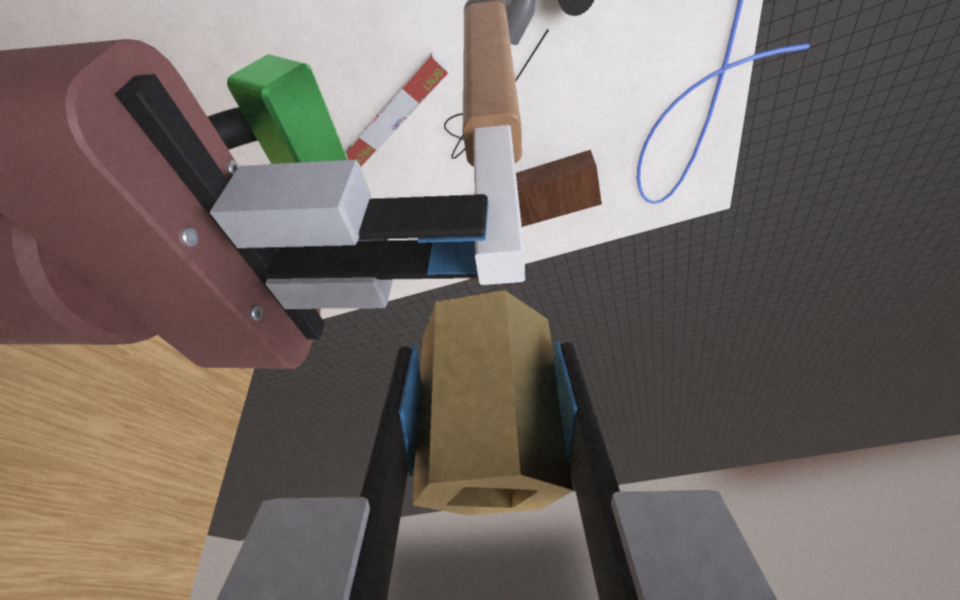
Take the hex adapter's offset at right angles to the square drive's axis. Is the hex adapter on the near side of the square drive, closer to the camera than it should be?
Yes
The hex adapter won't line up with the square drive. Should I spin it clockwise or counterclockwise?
Spin it 23° counterclockwise.
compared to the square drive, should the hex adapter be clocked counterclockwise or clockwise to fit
counterclockwise
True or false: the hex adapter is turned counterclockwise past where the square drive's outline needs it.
False
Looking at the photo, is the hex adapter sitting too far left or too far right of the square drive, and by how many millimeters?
Too far left, 4.9 mm
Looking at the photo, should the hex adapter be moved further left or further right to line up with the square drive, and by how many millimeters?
Further right, 4.9 mm
